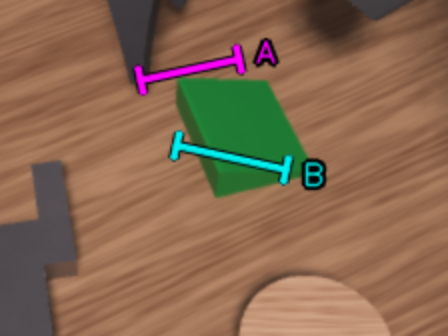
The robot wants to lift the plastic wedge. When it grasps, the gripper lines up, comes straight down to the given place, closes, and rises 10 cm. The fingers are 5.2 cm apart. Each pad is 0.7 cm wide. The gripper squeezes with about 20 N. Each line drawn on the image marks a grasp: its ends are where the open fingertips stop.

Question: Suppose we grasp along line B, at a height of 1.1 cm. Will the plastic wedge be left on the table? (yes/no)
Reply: yes
